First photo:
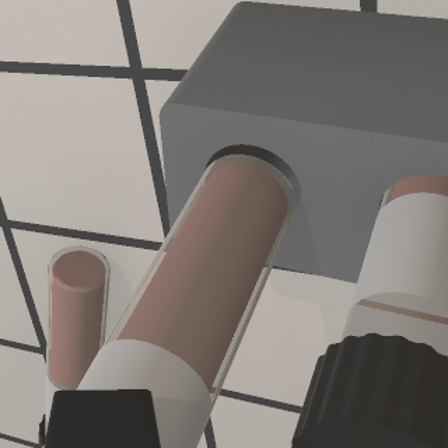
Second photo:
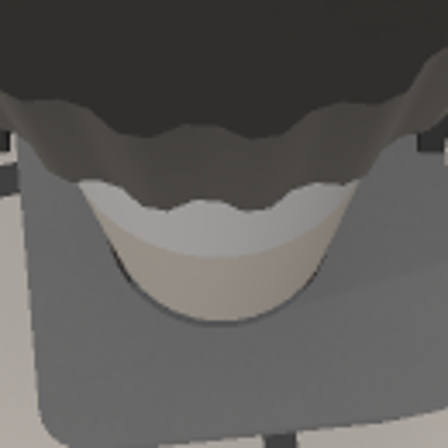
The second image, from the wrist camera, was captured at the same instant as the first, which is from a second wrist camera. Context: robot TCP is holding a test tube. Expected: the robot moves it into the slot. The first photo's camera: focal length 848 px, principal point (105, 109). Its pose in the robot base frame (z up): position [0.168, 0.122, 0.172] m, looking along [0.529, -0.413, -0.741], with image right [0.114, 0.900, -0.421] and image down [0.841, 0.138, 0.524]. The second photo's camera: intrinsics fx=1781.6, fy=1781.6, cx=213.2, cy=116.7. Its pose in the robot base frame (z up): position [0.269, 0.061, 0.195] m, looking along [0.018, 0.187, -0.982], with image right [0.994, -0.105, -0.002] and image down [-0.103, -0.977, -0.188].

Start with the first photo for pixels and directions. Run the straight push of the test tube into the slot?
Yes. It's lined up and straight, so push it straight in.
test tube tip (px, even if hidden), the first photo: (249, 192)
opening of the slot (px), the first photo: (251, 185)
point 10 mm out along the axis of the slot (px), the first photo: (236, 217)
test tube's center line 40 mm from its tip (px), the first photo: (174, 341)
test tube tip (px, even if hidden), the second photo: (221, 209)
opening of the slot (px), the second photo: (219, 213)
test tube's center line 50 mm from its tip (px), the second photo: (217, 88)
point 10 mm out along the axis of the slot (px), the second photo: (219, 196)
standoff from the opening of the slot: 1.8 mm
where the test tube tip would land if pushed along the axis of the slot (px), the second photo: (221, 212)
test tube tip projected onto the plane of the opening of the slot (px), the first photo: (252, 186)
